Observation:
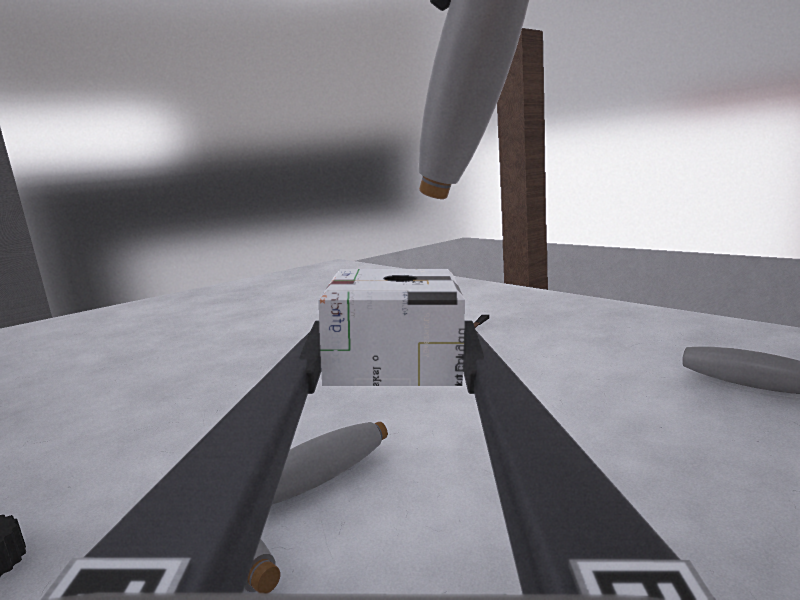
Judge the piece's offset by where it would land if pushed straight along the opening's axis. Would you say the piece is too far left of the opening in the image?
No
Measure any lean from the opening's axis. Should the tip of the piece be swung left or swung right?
It should be swung right.
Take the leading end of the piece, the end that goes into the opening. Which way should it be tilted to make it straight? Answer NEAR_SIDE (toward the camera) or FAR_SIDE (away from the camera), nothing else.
NEAR_SIDE
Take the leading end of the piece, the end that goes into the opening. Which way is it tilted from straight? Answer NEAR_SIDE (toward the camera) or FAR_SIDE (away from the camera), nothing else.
FAR_SIDE
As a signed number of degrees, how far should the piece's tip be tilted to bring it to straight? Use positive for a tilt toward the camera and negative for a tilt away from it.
+15°
